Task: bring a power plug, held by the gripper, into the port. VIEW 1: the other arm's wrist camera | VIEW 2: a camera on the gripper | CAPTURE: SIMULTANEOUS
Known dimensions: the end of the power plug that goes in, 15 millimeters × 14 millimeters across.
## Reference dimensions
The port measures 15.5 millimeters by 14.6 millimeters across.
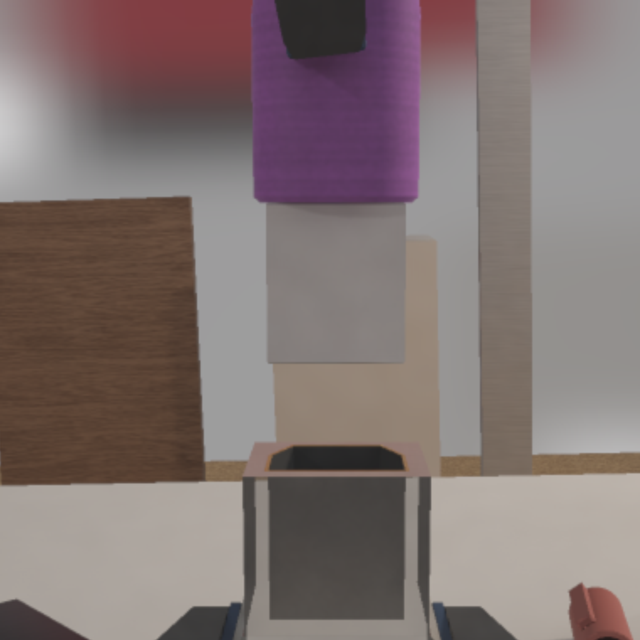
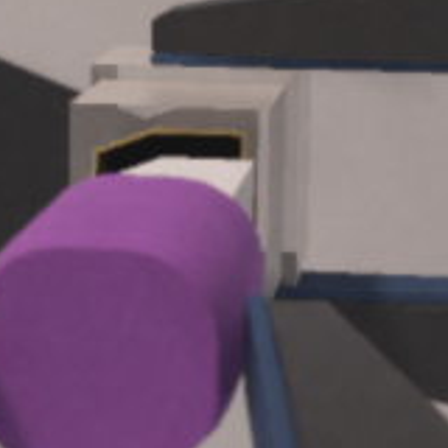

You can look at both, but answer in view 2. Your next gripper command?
Shift the power plug 2.7 mm left. Then slide it straight in.
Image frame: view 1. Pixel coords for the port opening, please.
(336, 457)
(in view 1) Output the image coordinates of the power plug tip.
(336, 356)
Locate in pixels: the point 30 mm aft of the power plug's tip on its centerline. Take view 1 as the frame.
(335, 87)
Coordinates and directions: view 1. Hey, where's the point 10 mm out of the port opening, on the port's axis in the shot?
(336, 374)
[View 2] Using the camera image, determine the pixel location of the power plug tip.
(176, 237)
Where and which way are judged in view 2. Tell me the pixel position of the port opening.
(167, 209)
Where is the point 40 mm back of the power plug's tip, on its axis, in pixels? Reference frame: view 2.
(100, 350)
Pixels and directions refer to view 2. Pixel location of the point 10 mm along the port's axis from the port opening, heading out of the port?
(152, 230)
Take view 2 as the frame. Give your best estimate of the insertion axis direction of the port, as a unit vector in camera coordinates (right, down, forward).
[0.16, -0.10, 0.98]
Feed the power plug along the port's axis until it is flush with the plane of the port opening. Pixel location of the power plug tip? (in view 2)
(194, 211)
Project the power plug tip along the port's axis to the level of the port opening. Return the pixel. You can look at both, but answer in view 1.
(336, 462)
